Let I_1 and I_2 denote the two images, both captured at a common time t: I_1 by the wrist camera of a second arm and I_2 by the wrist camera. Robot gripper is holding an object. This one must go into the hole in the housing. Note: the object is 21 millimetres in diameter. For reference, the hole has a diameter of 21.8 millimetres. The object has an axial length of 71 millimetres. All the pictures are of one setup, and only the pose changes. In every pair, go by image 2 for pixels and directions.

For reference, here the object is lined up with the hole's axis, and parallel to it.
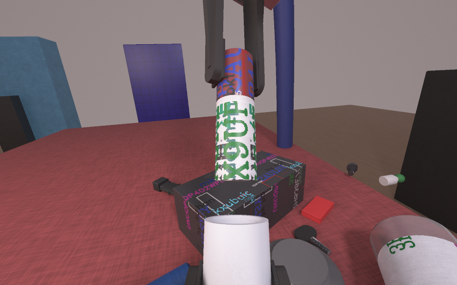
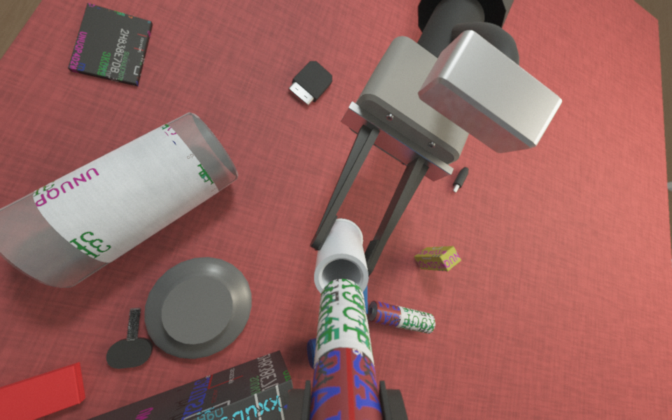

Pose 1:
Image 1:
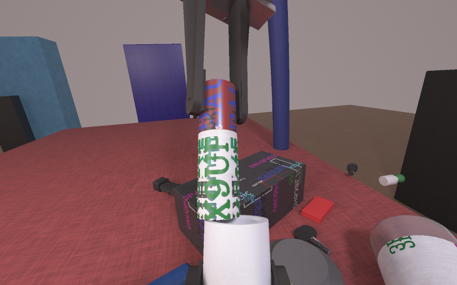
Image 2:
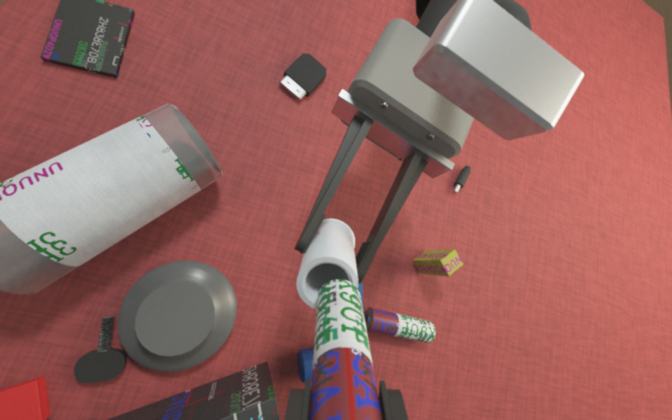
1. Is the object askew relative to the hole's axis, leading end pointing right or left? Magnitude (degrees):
left, 1.6°
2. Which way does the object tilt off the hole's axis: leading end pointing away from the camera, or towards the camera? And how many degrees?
towards, 0.4°
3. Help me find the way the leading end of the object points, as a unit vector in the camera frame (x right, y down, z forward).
[-0.03, -0.29, 0.96]

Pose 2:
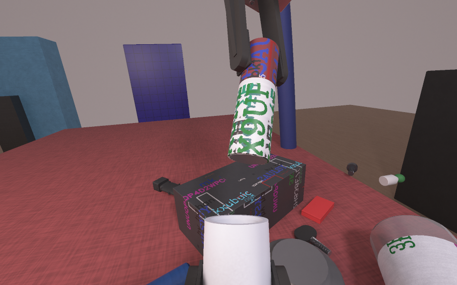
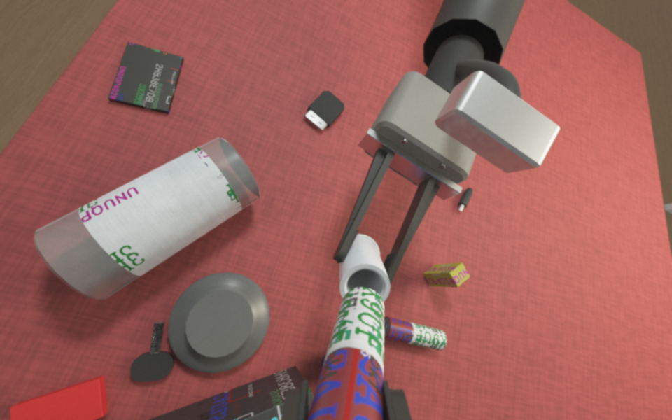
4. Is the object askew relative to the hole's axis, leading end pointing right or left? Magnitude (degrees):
right, 9.9°
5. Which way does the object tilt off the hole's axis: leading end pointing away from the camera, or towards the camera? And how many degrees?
away, 2.3°
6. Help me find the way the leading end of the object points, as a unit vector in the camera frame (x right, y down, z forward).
[0.17, -0.20, 0.96]

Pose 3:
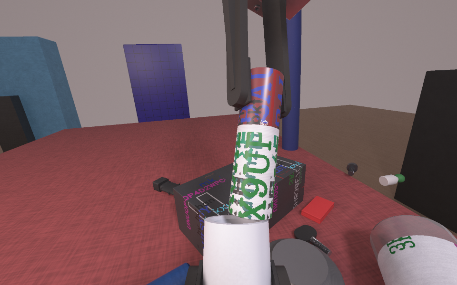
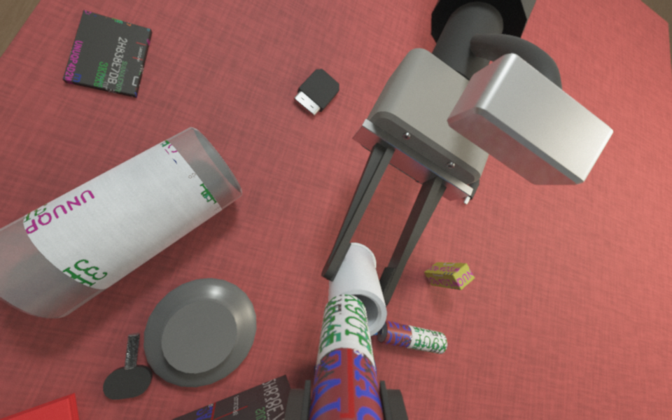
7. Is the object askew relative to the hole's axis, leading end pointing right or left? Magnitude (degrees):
right, 0.7°
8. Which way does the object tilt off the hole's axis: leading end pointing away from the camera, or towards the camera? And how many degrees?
away, 10.3°
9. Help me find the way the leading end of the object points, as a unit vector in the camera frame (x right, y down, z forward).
[0.02, -0.12, 0.99]

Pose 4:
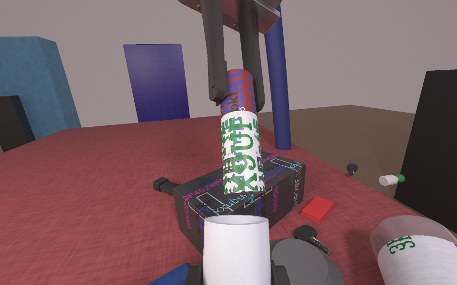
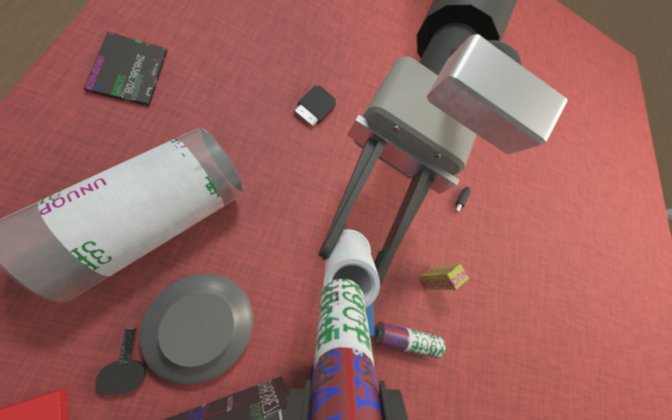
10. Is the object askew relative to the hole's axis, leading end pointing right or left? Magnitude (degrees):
right, 1.0°
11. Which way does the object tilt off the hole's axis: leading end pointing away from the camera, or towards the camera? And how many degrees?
towards, 6.3°
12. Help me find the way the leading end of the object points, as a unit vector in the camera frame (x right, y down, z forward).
[0.00, -0.29, 0.96]
